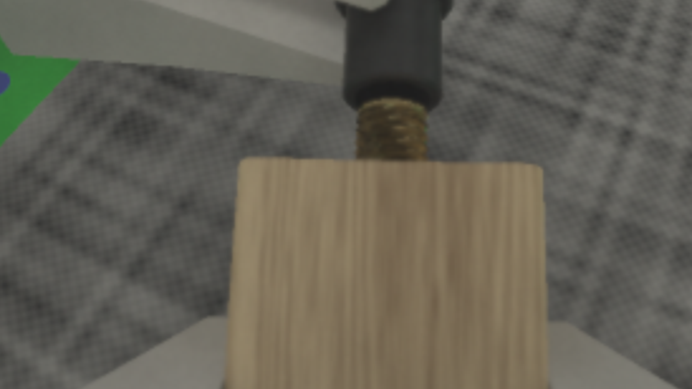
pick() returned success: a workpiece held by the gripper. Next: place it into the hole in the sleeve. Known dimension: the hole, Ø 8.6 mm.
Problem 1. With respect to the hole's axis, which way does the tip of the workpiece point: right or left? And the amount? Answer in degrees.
0°
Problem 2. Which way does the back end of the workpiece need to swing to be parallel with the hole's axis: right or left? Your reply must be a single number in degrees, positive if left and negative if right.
0
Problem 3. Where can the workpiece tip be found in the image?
(392, 113)
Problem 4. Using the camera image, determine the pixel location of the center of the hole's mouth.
(392, 99)
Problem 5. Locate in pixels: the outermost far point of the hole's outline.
(392, 116)
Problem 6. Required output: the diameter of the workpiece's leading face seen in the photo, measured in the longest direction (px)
70 px
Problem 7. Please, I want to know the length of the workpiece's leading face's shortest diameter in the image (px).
30 px
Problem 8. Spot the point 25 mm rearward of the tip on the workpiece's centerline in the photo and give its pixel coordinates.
(387, 340)
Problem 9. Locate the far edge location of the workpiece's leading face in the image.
(392, 128)
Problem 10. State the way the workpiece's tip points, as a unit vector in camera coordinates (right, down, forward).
[0.01, -0.87, 0.49]
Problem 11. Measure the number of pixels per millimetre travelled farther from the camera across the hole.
4.1
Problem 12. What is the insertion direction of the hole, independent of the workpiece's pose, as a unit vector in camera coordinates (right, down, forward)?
[0.00, -0.87, 0.50]
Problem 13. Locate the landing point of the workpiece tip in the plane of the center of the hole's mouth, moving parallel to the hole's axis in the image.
(392, 94)
